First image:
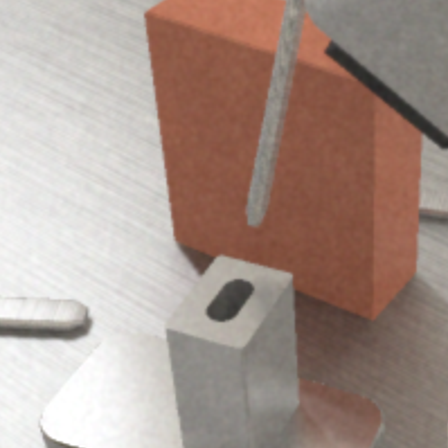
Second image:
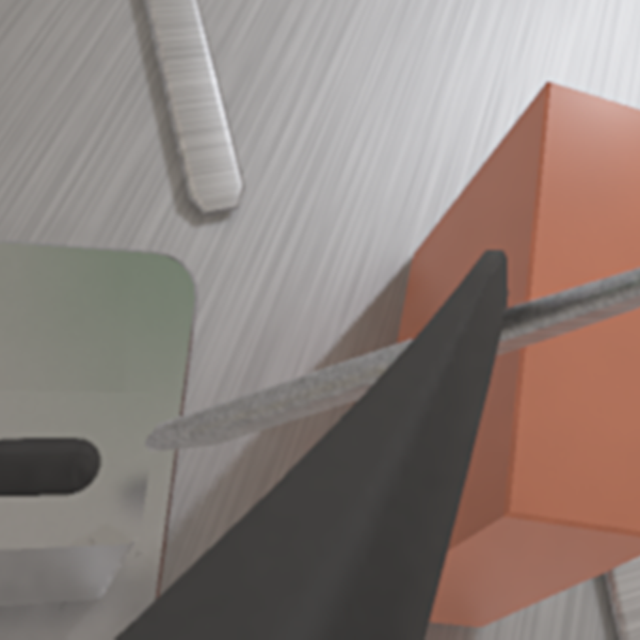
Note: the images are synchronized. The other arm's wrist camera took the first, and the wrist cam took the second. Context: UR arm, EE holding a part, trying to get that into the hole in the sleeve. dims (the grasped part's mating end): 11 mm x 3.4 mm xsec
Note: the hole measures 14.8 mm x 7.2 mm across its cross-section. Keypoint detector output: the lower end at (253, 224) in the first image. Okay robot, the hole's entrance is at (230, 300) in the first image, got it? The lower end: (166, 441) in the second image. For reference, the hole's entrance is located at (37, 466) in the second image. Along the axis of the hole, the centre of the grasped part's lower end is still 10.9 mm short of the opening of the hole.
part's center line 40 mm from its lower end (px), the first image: (288, 43)
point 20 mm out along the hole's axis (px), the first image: (223, 227)
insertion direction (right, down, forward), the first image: [-0.01, 0.73, 0.68]
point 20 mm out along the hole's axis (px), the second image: (48, 421)
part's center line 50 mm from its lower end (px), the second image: (488, 336)
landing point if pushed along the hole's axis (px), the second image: (154, 463)
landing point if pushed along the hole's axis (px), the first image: (256, 262)

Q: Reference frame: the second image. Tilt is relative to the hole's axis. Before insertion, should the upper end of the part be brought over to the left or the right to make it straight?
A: left

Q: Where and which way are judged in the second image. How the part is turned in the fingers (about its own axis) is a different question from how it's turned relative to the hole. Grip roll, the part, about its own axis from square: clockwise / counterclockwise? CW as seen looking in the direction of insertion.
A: counterclockwise

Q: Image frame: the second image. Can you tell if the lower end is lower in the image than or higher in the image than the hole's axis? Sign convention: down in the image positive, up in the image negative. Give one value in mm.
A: -2.2

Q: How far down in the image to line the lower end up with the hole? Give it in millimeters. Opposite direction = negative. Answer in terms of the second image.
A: +2.2

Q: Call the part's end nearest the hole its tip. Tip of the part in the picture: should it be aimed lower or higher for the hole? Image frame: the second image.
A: higher

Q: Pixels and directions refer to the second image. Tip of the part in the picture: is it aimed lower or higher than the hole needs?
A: lower

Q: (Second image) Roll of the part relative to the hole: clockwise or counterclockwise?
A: counterclockwise

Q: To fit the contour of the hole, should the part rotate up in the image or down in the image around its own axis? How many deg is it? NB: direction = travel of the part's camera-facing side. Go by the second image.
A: up, 13 degrees

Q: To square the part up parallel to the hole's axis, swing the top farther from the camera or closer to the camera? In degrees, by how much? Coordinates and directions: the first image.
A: closer, 31 degrees
